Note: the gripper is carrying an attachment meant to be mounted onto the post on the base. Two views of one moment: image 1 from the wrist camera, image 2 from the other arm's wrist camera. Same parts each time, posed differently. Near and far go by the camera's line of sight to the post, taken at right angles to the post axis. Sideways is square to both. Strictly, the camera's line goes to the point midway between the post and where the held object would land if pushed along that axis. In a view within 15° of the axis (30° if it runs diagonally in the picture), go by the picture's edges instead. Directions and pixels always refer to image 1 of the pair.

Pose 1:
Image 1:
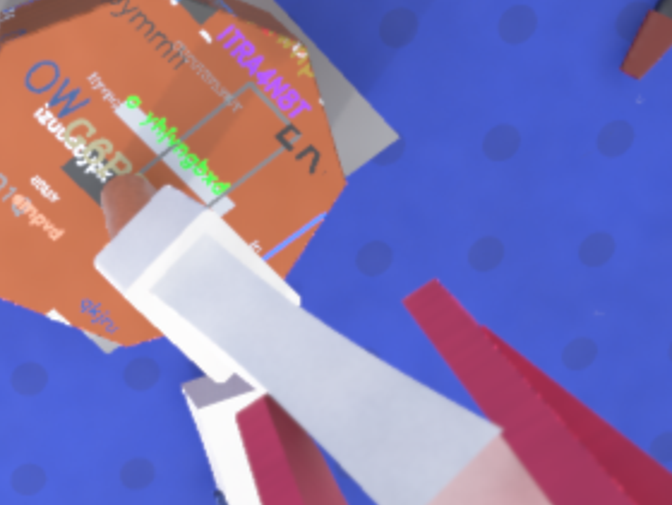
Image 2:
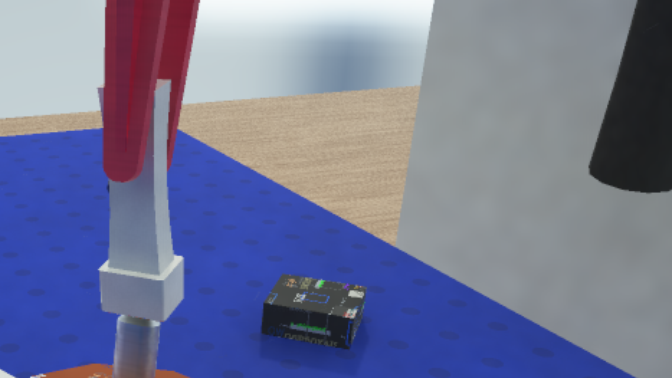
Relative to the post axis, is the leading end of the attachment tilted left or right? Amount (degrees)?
left, 15°
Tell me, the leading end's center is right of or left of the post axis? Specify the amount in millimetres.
right, 3 mm
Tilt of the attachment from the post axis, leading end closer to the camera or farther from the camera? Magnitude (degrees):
farther, 6°
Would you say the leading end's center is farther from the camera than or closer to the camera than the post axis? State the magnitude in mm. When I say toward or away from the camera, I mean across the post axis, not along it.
closer, 4 mm
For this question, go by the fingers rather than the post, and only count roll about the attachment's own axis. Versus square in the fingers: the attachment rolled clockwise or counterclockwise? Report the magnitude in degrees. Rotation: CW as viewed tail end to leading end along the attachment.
0°

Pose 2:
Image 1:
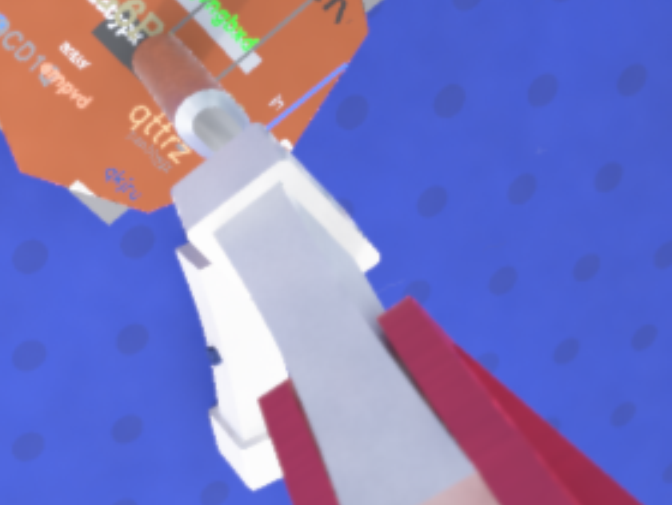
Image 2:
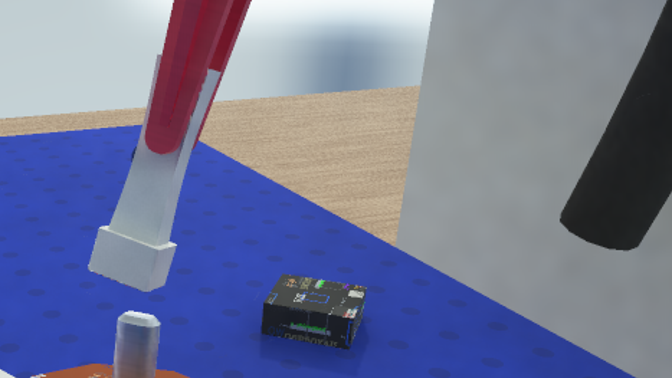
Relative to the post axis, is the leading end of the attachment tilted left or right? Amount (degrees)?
right, 3°
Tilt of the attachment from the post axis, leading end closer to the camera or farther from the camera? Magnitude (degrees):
farther, 10°
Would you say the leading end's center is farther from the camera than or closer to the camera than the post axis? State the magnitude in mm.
farther, 7 mm
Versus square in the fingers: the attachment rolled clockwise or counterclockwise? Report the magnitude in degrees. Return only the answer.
0°
